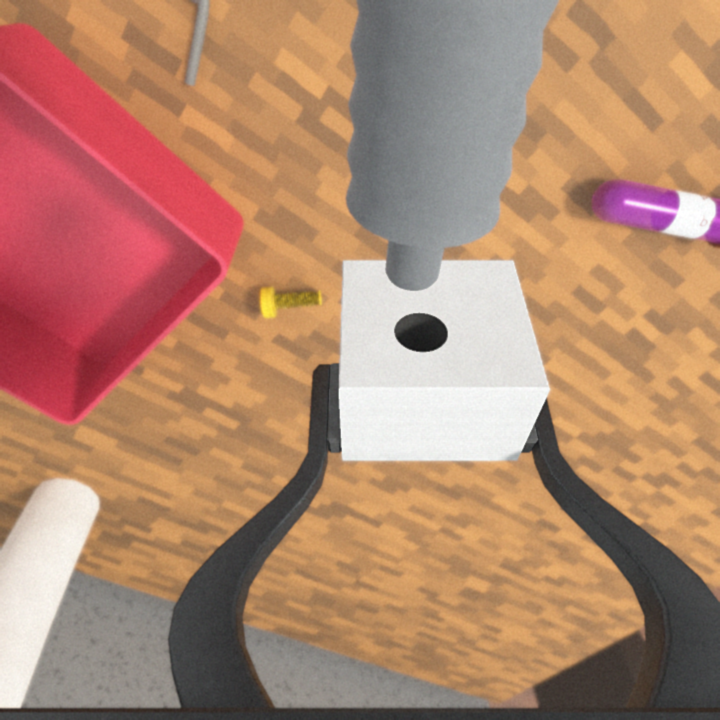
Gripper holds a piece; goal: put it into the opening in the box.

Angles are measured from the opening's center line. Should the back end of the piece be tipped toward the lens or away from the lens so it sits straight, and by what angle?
Toward the lens, 2°
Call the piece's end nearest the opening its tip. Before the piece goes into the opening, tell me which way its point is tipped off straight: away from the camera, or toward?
Toward
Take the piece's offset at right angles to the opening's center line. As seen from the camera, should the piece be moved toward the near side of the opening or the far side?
far
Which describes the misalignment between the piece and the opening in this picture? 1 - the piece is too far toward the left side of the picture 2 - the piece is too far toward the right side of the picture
1
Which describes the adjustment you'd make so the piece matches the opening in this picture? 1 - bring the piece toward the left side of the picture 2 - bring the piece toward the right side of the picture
2
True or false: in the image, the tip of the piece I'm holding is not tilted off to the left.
False
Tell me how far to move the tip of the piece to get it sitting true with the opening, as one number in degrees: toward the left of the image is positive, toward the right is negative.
-2°
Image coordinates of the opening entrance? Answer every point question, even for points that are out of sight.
(421, 331)
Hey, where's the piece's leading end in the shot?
(411, 275)
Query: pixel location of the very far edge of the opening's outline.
(423, 312)
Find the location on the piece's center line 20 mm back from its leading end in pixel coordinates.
(433, 131)
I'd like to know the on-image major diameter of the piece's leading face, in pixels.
48
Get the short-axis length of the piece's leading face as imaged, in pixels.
30
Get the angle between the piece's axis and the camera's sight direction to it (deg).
51
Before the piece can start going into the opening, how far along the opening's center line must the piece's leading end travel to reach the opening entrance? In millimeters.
12.1 mm
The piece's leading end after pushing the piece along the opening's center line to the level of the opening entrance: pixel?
(405, 334)
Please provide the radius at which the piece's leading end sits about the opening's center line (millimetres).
2.5
